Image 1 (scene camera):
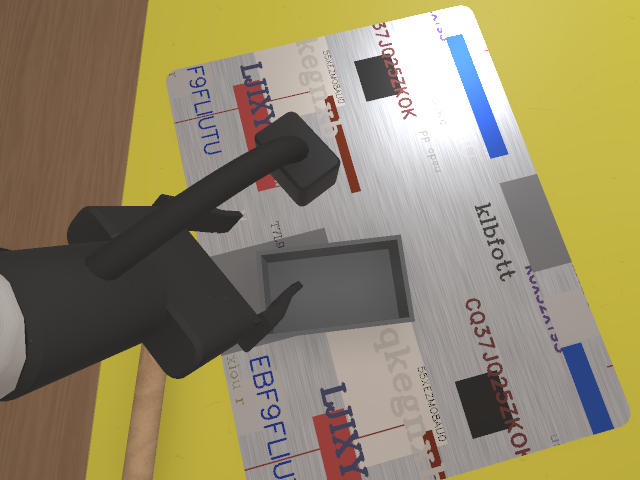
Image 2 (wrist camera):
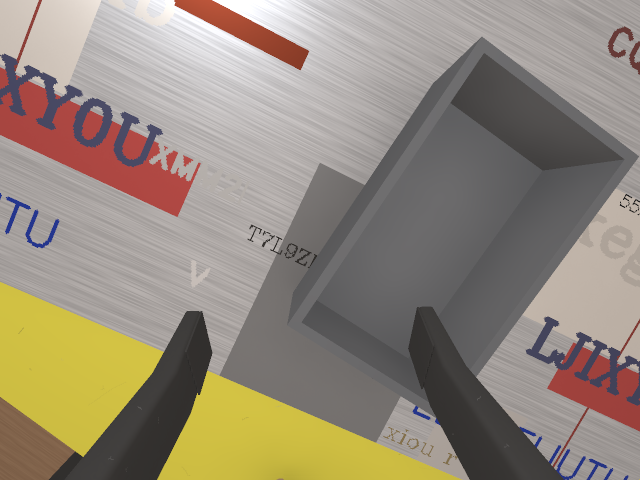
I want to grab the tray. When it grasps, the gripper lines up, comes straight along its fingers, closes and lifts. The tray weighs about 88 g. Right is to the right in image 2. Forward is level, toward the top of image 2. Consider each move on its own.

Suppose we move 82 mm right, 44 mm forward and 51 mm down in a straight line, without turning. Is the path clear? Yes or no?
No

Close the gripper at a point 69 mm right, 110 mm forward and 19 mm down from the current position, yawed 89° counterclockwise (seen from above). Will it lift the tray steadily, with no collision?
Yes.

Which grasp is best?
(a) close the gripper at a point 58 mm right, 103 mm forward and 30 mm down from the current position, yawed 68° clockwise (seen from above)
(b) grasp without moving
(a)

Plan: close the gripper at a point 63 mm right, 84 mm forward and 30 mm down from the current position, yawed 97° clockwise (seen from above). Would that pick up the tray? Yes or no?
Yes

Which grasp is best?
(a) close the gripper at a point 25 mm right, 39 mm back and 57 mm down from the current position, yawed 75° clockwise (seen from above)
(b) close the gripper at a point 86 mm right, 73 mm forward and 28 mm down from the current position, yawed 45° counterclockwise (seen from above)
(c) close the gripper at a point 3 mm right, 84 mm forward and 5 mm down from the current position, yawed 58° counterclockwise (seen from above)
(b)

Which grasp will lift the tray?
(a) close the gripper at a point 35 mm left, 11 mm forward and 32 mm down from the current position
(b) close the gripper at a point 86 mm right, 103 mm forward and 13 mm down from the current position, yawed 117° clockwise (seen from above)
(b)
